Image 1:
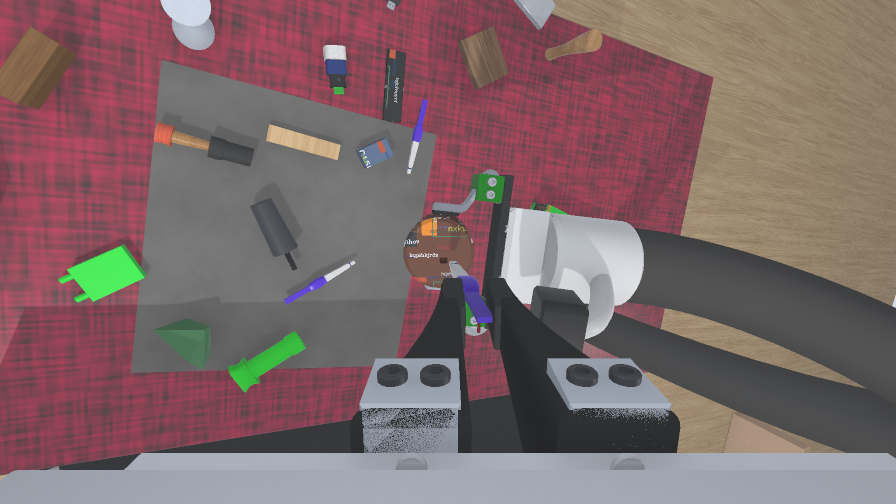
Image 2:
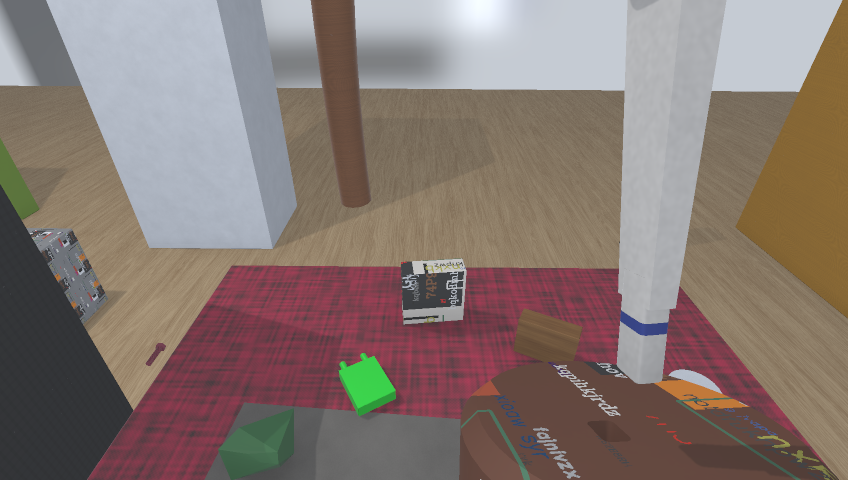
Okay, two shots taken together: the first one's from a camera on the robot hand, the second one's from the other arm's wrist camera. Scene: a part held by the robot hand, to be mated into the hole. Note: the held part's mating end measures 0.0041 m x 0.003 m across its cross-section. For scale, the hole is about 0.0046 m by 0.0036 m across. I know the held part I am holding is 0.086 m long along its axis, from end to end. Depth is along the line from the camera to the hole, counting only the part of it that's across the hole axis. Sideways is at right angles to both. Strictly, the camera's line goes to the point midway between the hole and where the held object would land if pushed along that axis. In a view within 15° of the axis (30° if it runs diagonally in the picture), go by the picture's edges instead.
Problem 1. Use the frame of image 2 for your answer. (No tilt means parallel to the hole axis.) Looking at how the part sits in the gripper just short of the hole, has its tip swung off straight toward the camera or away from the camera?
Its tip has swung 8° away from the camera.
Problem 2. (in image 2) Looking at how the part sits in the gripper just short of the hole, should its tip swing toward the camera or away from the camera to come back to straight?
Its tip should swing 8° toward the camera.
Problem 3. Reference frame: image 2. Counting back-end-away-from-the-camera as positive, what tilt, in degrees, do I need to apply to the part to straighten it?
8 degrees
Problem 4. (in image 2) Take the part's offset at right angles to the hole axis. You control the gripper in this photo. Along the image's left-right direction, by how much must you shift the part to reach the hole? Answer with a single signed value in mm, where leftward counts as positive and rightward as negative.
+2.7 mm
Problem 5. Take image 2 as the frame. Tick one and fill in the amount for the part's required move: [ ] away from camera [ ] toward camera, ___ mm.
Away from camera, 4.5 mm
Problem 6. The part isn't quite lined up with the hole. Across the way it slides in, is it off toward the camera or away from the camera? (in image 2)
toward
